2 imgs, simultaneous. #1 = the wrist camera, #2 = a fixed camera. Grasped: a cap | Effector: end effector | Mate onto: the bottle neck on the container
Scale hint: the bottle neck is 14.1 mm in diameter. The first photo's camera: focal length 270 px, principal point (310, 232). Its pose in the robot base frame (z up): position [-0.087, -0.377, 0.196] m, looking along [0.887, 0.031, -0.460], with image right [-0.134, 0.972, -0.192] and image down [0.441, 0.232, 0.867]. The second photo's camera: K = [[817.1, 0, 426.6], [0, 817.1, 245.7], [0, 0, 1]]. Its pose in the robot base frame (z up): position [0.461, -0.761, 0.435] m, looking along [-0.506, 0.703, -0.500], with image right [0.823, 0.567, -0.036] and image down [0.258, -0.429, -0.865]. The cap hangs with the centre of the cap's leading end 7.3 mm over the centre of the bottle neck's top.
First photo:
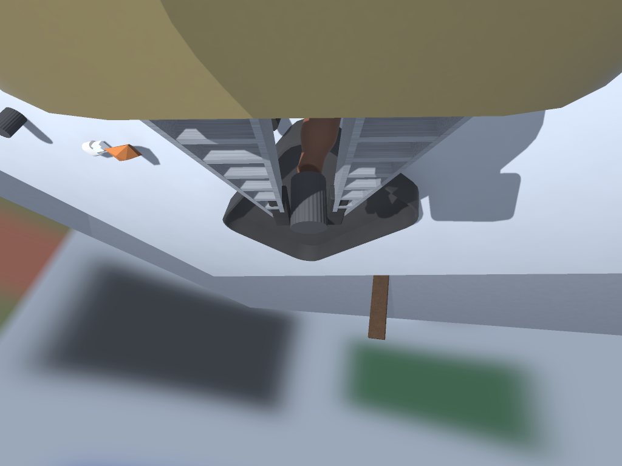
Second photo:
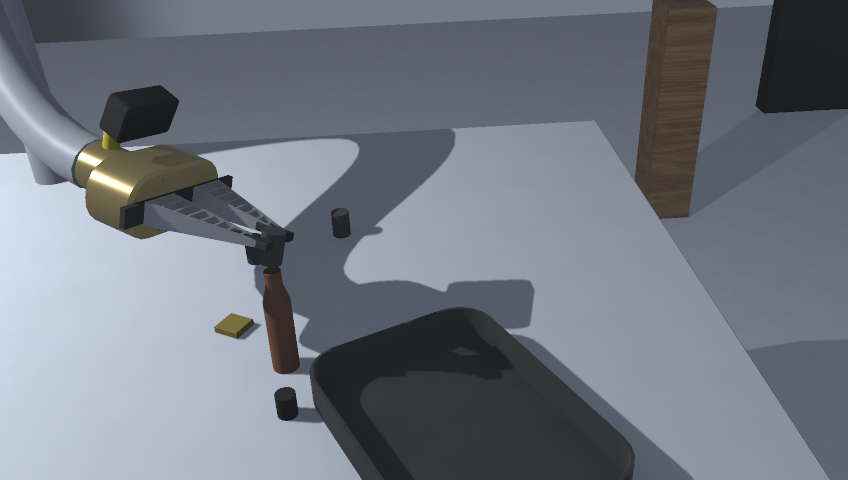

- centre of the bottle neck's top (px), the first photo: (309, 171)
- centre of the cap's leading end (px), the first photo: (308, 180)
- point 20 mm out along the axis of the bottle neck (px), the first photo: (301, 200)
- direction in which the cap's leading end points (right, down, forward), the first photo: [-0.02, -0.95, 0.33]
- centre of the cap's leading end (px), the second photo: (269, 261)
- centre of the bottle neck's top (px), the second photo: (271, 270)
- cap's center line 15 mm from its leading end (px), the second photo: (272, 244)
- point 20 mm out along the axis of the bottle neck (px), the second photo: (268, 249)
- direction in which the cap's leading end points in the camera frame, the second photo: [-0.20, 0.90, 0.39]
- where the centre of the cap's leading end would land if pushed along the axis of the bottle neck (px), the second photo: (271, 269)
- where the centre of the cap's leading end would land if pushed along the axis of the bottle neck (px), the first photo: (310, 170)

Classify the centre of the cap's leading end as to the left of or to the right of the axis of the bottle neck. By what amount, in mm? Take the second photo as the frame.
left, 0.5 mm

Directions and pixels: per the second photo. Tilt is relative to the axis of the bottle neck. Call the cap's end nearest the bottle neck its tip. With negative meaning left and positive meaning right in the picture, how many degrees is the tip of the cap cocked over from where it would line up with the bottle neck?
-15°

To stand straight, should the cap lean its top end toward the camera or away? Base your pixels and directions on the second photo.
toward

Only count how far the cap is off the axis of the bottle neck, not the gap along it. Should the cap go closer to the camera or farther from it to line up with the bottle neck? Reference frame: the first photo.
Farther

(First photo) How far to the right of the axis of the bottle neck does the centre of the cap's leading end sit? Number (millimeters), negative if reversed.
+0.7

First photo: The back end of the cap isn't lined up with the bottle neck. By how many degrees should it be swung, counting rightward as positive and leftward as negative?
-13°

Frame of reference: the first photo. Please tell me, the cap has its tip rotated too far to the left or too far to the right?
Too far to the left.
